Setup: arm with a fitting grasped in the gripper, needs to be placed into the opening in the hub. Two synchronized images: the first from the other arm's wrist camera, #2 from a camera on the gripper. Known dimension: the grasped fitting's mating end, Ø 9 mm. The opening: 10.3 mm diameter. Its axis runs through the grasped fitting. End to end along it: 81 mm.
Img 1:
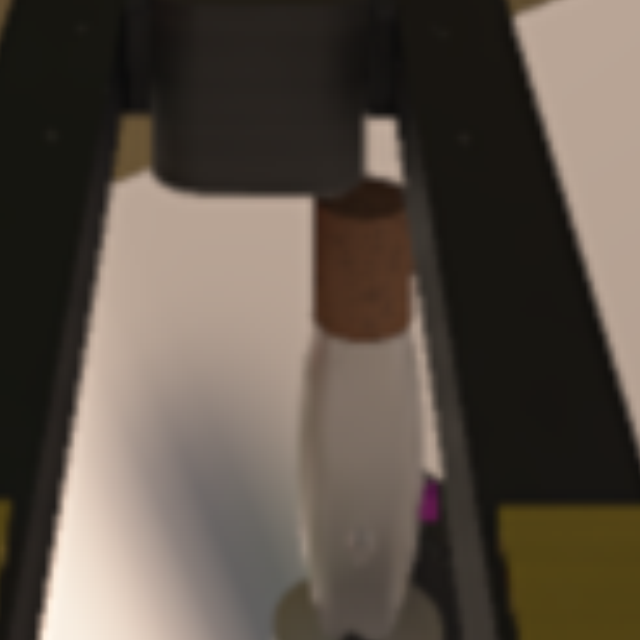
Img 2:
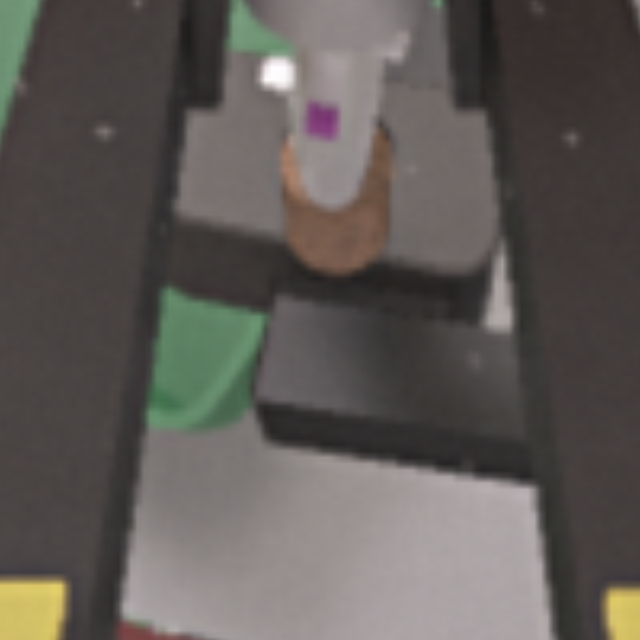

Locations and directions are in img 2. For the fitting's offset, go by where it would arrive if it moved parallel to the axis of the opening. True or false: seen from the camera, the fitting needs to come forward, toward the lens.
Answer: False
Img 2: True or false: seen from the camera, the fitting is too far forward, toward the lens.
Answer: True
